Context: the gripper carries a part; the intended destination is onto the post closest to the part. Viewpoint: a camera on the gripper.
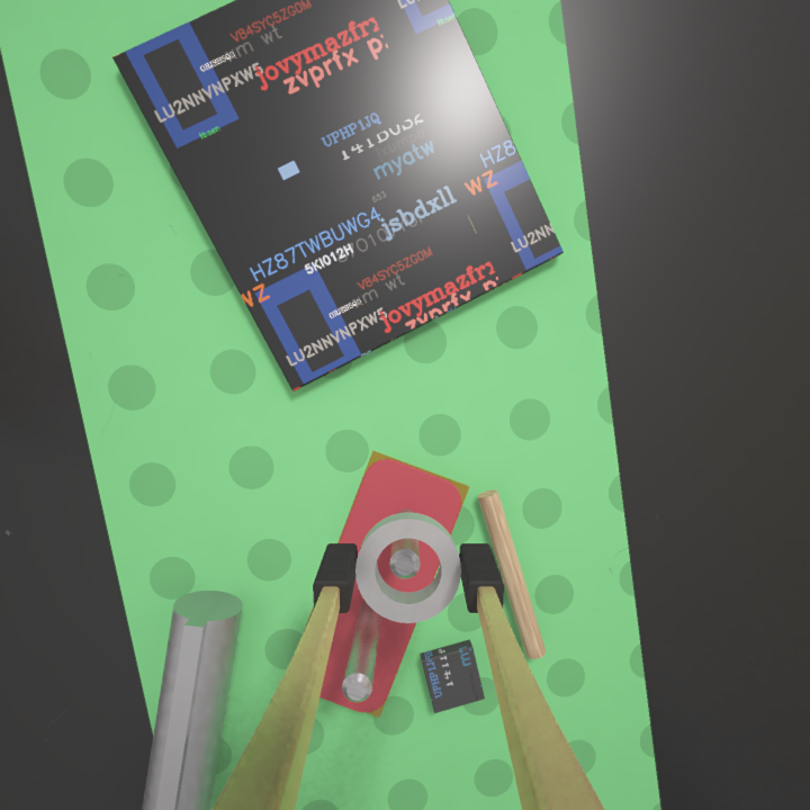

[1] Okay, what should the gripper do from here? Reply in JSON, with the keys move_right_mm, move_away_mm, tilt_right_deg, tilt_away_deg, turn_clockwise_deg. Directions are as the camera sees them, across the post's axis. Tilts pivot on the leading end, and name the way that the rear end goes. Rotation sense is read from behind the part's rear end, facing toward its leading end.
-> {"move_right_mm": -1.1, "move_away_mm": 2.7, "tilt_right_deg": 0, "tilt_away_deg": 0, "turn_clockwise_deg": 0}
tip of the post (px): (404, 565)
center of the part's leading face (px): (408, 561)
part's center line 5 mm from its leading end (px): (408, 567)
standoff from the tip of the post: 3.7 mm
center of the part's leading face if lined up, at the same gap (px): (404, 569)
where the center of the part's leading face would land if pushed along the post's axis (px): (408, 557)
